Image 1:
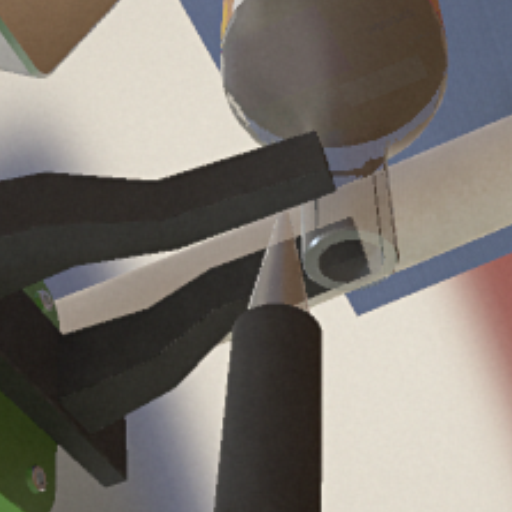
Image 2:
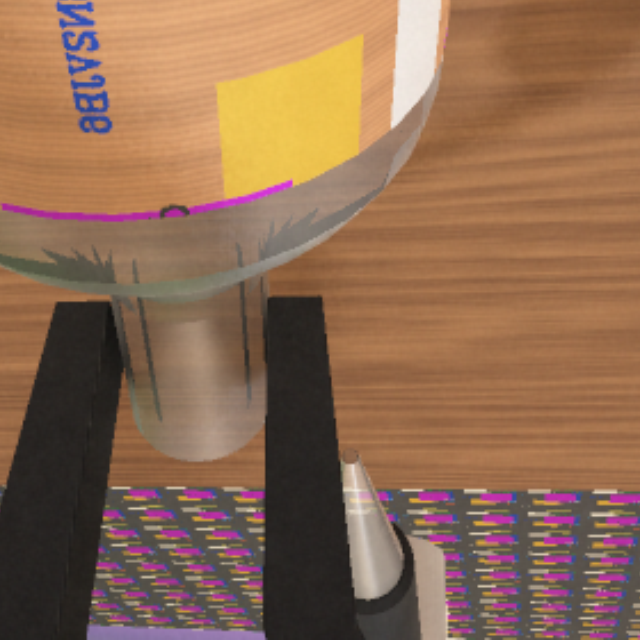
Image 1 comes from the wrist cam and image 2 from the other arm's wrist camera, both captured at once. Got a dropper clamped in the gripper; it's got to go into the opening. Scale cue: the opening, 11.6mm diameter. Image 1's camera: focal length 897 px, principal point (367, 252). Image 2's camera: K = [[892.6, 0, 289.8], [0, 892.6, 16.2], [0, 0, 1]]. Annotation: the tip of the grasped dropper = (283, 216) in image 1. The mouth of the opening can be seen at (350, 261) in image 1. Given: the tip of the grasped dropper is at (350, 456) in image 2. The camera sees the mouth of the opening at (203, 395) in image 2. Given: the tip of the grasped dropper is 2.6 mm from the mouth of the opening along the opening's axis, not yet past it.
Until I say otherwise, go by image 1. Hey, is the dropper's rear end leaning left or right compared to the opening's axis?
Left

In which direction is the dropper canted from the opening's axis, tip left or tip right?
Right

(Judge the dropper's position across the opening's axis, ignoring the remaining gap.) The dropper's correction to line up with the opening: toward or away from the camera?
Away

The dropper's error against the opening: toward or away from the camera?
Toward

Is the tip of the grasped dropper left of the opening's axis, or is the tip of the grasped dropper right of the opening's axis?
Left

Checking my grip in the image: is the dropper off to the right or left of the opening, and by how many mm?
Left, 10.7 mm

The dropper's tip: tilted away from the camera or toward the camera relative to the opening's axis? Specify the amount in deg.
Away, 6°

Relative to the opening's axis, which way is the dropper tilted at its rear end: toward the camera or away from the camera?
Toward
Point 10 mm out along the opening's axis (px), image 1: (354, 307)
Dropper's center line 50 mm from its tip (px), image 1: (268, 494)
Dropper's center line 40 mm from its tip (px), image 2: (374, 615)
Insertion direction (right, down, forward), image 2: [-0.01, -0.83, -0.56]
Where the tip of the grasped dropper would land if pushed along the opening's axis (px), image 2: (350, 443)
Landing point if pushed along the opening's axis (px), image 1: (283, 204)

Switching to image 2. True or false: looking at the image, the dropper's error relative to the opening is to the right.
True

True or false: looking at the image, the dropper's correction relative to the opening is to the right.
False
